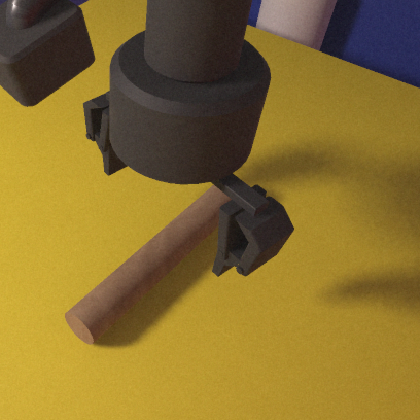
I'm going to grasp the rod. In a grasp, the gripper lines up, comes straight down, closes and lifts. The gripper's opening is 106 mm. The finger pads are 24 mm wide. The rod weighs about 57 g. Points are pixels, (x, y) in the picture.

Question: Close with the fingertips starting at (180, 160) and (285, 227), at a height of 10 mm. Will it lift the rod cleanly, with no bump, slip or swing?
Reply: Yes
